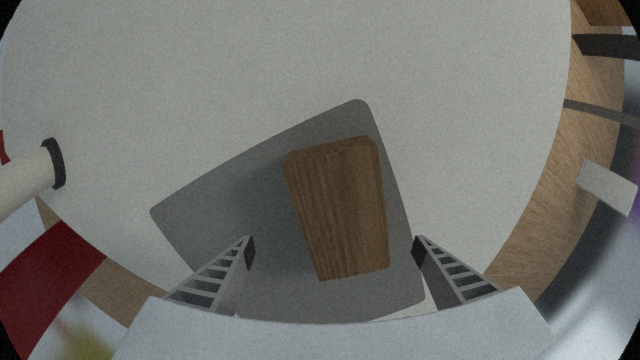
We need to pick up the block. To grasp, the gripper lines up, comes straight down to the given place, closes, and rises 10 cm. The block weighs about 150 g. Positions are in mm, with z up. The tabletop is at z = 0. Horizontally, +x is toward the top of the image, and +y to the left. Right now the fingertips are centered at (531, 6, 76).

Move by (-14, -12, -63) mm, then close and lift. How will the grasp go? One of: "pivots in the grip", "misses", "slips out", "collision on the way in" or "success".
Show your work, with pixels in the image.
Open fingertips: (289, 211) and (395, 211)
Their height above the table: 13 mm
Way in: clear.
The fingers overlap it by 23 mm from their tips.
Width at the pads: 68 mm
Once gripped, the pads press on it about 15° from head-on.
Weight: about 150 g
Center of mass: (342, 213), 1 mm horizontally from the middle of where it's gripped
The pads can hold that.
Answer: success
